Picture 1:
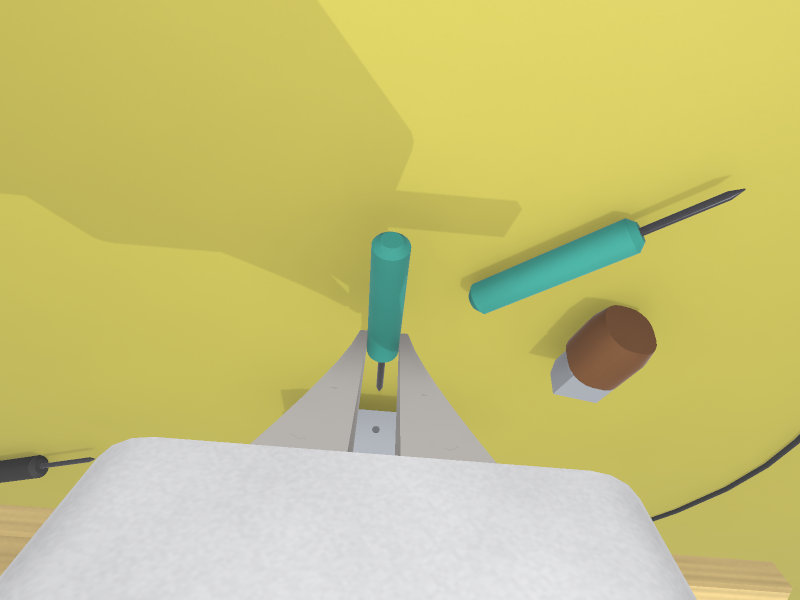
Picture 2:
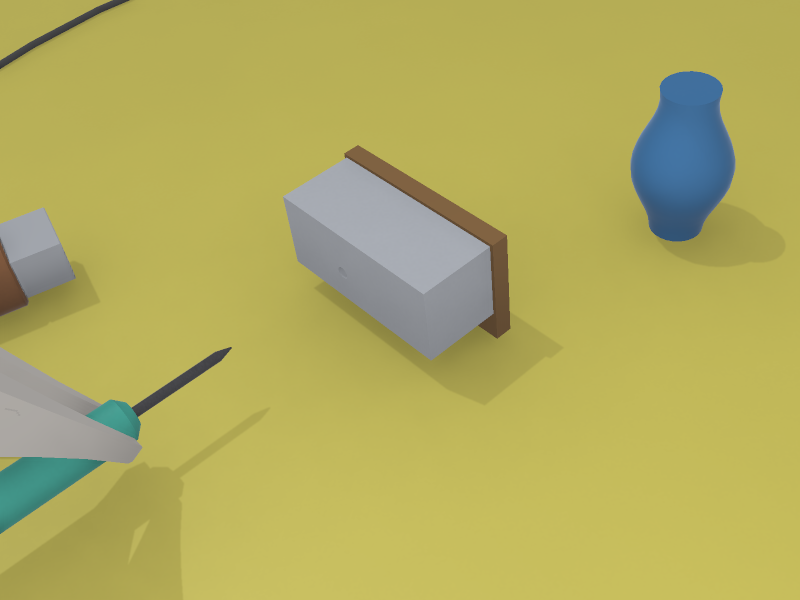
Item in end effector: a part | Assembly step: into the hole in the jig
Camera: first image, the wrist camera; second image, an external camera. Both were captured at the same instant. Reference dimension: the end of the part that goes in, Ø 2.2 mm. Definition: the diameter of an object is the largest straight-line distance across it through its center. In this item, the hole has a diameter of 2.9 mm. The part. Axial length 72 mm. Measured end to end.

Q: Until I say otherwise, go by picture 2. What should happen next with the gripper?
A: It's lined up and straight, so push it straight in.
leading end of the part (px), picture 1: (379,391)
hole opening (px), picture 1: (375,429)
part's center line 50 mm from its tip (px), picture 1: (386,298)
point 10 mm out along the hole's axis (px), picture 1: (376,417)
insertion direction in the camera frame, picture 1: [-0.07, 0.61, 0.79]
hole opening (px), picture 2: (342,272)
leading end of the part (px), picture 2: (231,347)
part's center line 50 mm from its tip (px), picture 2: (9,496)
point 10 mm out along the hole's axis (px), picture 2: (306,296)
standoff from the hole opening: 0.0296 m
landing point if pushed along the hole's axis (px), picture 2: (342,272)
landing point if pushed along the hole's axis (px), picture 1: (375,429)
